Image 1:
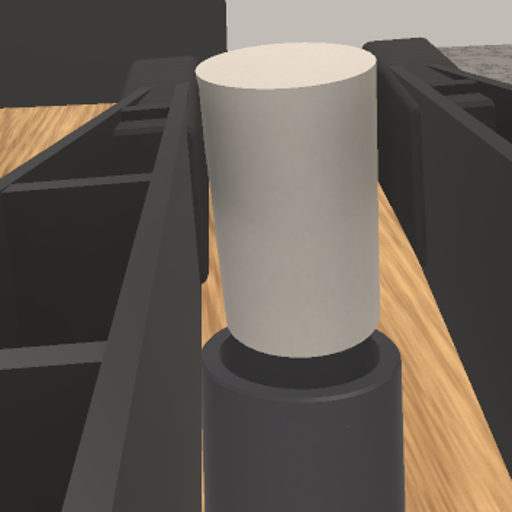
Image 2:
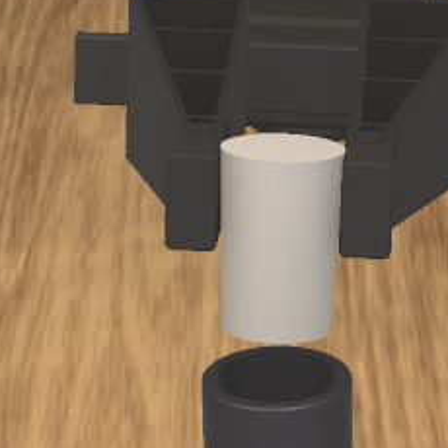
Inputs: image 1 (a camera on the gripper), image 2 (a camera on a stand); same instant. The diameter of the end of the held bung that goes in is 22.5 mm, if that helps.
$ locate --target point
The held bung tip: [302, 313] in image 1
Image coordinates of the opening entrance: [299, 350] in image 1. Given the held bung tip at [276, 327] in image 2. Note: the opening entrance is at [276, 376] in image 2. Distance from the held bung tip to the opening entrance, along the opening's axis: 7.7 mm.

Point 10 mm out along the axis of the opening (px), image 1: [297, 282]
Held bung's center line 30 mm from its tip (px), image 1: [287, 105]
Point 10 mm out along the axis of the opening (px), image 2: [275, 329]
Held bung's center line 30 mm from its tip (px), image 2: [281, 177]
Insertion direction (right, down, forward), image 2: [0.01, 0.93, 0.37]
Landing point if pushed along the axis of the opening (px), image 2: [277, 363]
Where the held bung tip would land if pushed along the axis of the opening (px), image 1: [304, 368]
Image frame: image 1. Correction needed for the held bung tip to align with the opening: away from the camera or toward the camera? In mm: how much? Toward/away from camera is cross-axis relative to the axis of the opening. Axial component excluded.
Away, 5.7 mm
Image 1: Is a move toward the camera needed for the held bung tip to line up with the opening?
No
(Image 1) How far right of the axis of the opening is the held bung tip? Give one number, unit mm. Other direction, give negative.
0.6
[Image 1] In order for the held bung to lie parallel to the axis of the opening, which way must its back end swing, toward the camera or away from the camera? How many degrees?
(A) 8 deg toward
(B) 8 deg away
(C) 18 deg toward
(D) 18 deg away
B
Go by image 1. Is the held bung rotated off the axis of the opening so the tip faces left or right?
Right
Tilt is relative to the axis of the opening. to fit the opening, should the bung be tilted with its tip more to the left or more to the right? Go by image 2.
right
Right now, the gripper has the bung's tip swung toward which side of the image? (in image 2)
Left
